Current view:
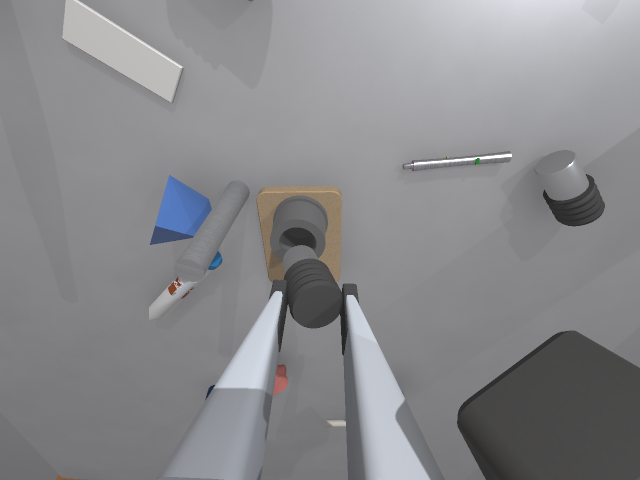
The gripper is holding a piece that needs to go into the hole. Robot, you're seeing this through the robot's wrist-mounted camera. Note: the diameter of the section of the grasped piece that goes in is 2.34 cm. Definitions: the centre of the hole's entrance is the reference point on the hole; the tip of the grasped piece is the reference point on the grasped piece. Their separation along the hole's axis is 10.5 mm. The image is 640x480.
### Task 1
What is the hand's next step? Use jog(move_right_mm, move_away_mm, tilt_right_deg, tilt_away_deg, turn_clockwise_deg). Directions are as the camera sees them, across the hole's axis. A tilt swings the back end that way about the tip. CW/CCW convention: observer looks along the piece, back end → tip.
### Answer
jog(-2.8, -6.1, -13, 12, 0)
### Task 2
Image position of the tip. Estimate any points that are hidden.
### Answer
(299, 259)
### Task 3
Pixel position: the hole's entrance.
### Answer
(297, 243)
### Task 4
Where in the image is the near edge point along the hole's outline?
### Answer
(299, 227)
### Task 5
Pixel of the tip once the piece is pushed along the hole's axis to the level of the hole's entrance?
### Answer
(300, 250)
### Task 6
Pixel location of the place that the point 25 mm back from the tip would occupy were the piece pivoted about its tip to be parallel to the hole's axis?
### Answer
(296, 284)
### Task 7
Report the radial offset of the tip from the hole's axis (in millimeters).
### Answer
7
